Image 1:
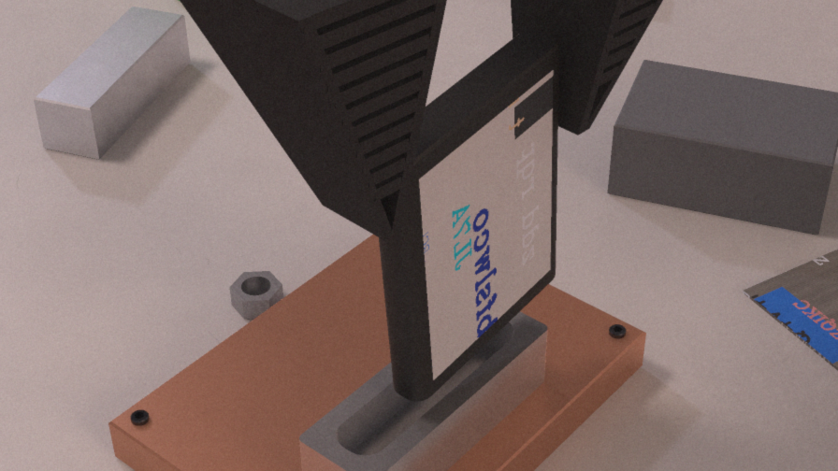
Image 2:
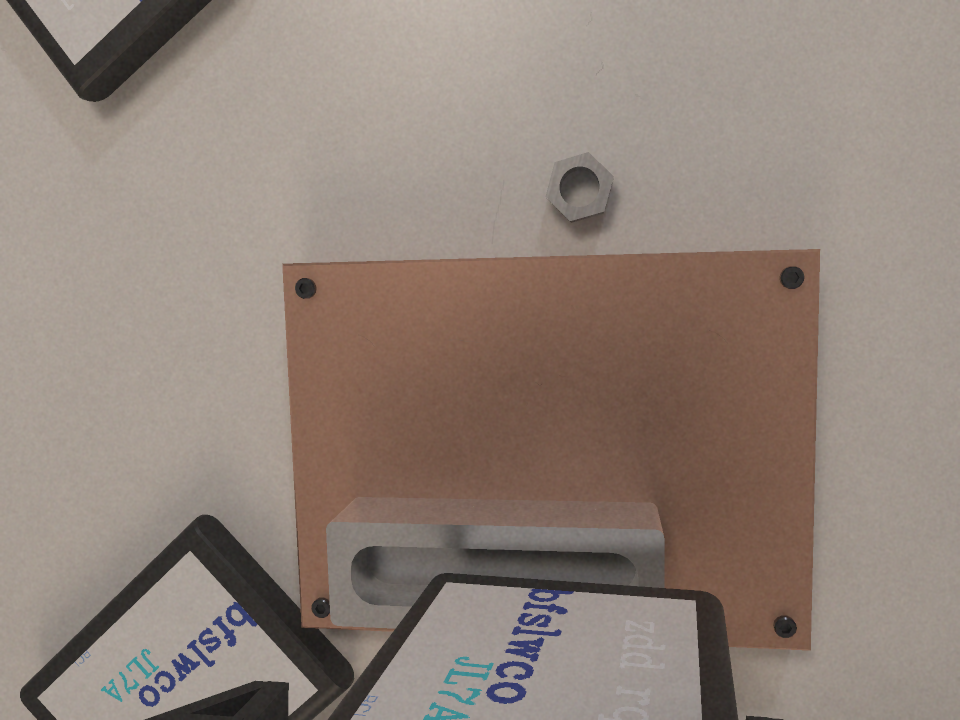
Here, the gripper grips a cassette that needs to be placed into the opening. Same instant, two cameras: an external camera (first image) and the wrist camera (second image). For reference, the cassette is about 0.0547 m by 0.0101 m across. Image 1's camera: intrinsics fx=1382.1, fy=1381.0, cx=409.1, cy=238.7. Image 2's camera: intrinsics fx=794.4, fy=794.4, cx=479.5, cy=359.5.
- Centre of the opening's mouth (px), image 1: (428, 380)
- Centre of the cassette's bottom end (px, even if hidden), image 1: (477, 328)
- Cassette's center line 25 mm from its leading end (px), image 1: (474, 251)
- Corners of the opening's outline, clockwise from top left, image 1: (326, 436), (482, 308), (522, 329), (368, 462)
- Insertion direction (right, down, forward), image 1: [0.01, 0.79, 0.61]
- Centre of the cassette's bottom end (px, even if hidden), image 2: (570, 606)
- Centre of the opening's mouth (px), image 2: (490, 579)
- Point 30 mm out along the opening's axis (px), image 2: (465, 652)
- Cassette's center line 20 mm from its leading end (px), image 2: (554, 659)
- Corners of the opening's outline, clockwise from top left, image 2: (350, 545), (638, 553), (638, 615), (352, 604)
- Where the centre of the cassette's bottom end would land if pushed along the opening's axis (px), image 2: (571, 591)
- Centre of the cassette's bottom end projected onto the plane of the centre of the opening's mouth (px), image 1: (476, 348)
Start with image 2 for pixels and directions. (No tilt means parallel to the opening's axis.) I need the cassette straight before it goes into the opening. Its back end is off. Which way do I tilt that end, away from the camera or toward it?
Toward the camera.
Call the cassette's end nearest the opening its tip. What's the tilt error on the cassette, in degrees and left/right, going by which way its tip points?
5° right
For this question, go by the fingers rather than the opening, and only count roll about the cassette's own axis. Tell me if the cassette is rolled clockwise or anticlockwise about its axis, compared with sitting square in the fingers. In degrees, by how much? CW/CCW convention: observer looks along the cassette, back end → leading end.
4° anticlockwise
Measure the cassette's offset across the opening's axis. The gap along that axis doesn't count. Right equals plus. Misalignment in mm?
16 mm
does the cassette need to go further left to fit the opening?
yes
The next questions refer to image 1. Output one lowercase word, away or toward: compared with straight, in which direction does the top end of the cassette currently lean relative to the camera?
toward
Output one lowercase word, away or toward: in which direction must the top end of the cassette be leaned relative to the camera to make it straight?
away
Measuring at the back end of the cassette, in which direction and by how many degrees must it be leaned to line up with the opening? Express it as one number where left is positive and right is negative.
-3°
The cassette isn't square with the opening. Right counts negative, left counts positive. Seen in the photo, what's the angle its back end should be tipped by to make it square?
-3°
